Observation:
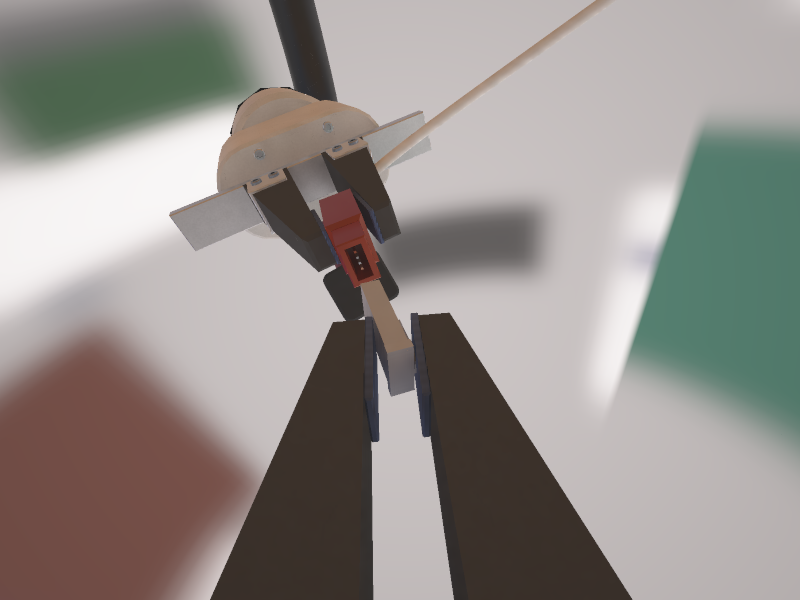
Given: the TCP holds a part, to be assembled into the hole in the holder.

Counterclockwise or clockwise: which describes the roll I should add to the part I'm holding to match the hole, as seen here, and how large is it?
Counterclockwise, 13.5°.

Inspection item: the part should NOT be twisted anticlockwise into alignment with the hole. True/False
False

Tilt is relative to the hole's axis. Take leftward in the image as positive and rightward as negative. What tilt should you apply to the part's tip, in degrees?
-2.3°

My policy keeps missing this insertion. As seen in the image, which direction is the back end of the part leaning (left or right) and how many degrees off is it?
Right, 2.3 degrees

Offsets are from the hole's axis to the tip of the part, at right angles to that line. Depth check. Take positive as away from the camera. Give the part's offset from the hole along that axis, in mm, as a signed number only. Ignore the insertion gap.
-1.4

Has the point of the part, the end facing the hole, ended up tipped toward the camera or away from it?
Toward the camera
